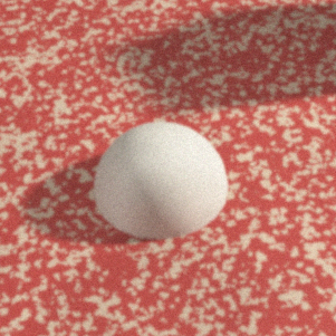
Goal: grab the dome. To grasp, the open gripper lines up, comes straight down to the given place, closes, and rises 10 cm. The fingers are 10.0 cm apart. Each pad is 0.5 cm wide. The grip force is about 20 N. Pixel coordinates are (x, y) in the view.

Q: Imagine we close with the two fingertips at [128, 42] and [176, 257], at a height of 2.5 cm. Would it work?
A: No
